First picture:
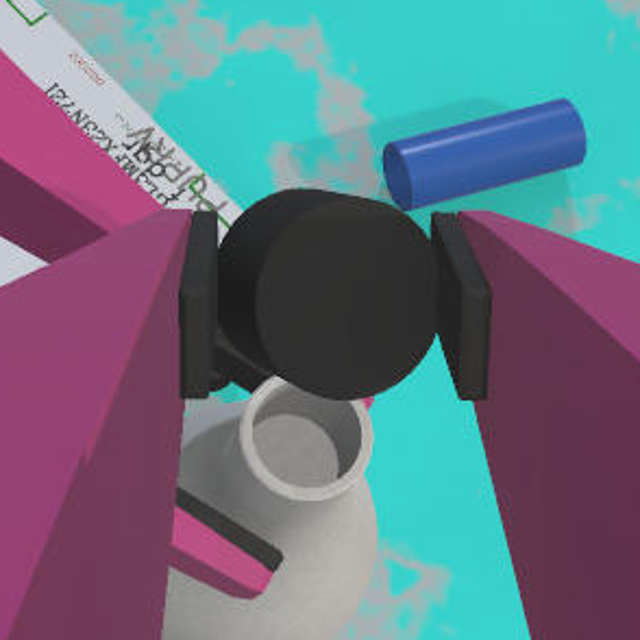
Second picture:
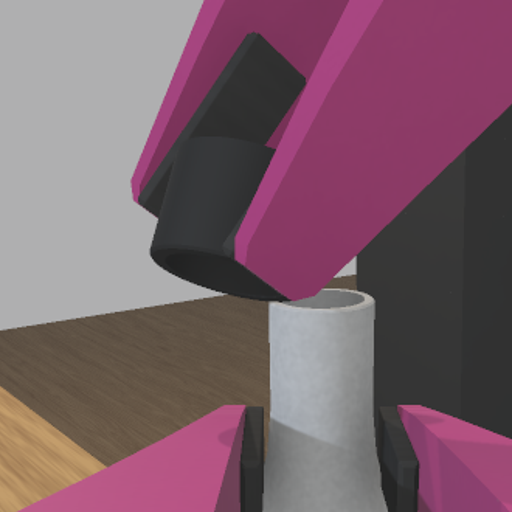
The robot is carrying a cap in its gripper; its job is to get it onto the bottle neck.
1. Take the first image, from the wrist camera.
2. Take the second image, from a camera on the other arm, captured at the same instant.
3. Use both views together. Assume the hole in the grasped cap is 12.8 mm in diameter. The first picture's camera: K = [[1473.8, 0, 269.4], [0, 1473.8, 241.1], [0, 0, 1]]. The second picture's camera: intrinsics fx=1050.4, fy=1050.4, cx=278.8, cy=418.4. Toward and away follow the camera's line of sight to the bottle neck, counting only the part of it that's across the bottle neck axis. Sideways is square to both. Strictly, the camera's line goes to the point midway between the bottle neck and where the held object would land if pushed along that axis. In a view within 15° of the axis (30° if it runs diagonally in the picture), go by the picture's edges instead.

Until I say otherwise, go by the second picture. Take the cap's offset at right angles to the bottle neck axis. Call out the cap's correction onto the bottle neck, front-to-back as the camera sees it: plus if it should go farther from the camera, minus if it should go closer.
+7.1 mm
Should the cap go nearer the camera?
No
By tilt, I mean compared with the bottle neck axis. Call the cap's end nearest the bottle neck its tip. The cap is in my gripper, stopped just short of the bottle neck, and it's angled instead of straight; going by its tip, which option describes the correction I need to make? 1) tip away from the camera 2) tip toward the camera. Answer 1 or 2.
1
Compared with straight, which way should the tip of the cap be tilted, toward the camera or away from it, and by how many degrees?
Away from the camera, 26°
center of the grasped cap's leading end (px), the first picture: (299, 281)
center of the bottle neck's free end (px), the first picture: (307, 433)
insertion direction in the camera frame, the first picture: [-0.13, 0.36, 0.92]
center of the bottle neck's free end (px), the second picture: (321, 298)
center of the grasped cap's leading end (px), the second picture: (225, 276)
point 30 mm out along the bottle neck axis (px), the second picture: (321, 3)
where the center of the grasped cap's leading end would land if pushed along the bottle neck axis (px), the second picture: (226, 315)
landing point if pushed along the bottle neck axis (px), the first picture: (293, 296)
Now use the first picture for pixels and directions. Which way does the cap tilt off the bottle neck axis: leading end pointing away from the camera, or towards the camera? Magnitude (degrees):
away, 18°
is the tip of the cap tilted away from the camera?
yes
